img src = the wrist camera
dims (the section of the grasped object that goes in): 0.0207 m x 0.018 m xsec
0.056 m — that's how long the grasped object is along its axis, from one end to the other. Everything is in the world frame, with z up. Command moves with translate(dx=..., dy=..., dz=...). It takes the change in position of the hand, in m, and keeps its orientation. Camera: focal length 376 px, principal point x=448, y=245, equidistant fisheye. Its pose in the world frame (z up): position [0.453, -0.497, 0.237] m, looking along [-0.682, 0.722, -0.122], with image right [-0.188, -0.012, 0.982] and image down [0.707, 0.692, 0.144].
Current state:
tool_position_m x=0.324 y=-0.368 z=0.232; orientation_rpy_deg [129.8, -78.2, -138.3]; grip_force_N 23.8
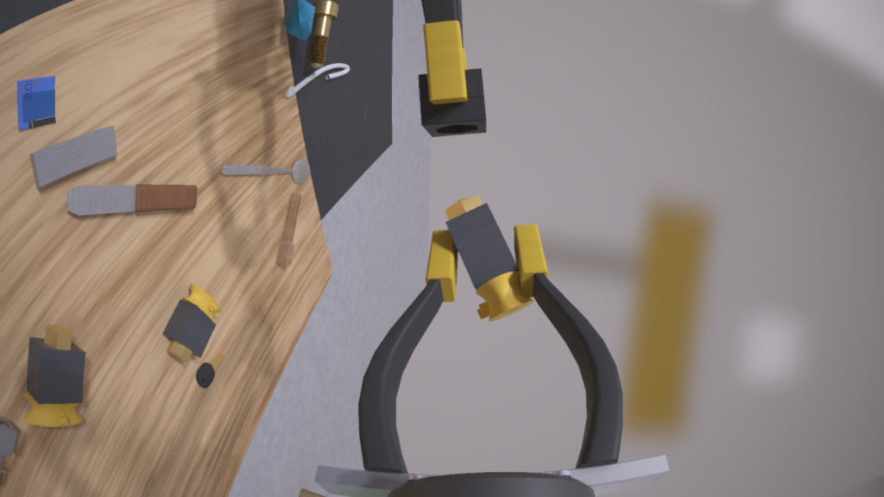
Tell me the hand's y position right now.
-0.368 m
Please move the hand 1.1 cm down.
translate(dx=0.000, dy=0.000, dz=-0.011)
